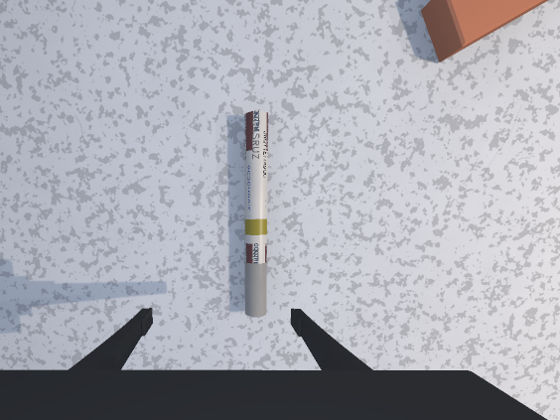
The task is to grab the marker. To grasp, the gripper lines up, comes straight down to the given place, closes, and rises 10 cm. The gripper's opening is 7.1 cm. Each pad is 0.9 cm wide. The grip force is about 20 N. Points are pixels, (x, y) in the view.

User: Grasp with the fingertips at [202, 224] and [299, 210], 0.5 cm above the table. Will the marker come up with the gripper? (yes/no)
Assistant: yes
